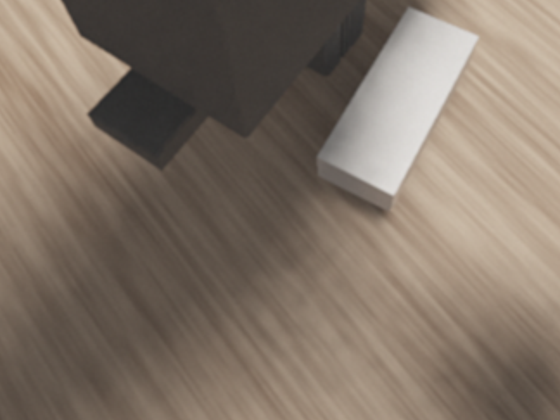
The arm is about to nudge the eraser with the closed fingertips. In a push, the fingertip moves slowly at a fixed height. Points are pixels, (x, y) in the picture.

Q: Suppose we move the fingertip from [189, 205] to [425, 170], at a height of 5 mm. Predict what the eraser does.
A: It slides, and turns counterclockwise by about 40° (seen from above).
